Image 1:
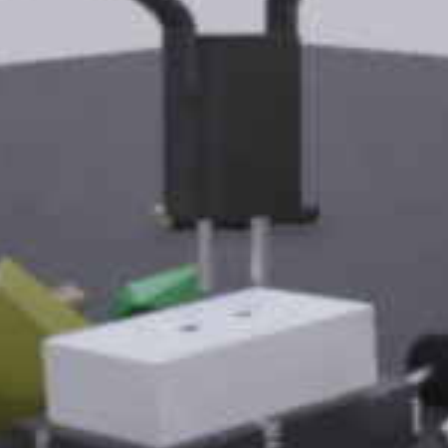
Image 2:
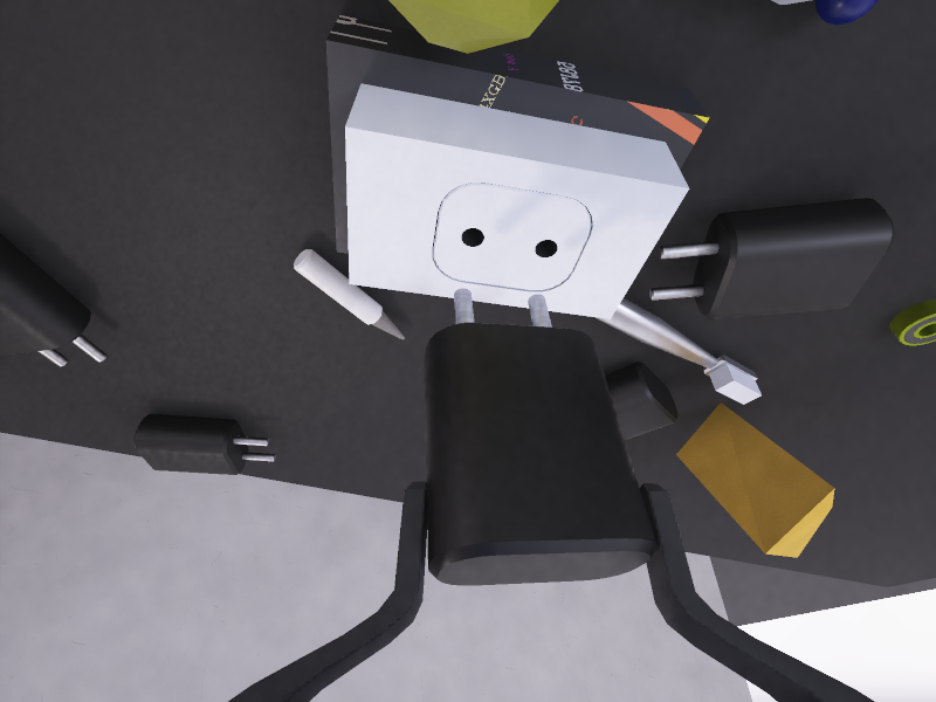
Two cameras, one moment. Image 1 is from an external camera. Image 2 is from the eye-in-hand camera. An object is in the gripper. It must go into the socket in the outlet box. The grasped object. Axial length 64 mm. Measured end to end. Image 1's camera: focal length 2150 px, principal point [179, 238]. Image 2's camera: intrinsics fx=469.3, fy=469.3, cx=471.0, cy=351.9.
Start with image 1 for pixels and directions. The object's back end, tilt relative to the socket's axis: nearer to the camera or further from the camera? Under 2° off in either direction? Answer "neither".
Further
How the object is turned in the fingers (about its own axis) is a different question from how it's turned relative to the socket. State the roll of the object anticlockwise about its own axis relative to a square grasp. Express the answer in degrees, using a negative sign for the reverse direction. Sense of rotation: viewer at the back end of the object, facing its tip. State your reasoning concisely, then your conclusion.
Across its tip, its midline runs from [199, 288] to [265, 280]
Square in the fingers, that would run from [204, 289] to [259, 279]
So it's rolled about 10° clockwise
Final answer: -10
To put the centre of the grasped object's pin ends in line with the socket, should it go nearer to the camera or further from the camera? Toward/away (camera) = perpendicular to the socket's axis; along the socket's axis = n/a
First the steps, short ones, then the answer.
Image 1: tip at [232, 284], socket at [216, 321]
Image 2: tip at [499, 296], socket at [509, 243]
Let g be the gap along the axis, d the offset away from image 1's camera, and s the offset to the right in image 1
s ≈ 4.7 mm
In image 1 it looks 9.2 mm out along the axis: 0.98 g + 0.21 d = 9.2
In image 2 it looks -3.5 mm across the axis (right is positive): 0.86 d + 0.51 s = -3.5
Solving: g = 10.9 mm, d = -6.9 mm
Final answer: Further
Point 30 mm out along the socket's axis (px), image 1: [209, 207]
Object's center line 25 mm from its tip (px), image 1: [232, 187]
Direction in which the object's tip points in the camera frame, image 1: [0.00, 0.99, 0.12]
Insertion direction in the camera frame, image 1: [0.06, 0.98, 0.17]
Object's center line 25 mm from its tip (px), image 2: [513, 377]
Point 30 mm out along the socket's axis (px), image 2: [516, 332]
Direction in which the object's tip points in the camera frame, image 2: [-0.08, -0.78, 0.61]
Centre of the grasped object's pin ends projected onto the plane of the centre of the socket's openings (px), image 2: [498, 267]
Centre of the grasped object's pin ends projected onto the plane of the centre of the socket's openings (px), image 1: [235, 326]
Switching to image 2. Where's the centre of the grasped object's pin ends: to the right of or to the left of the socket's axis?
Left
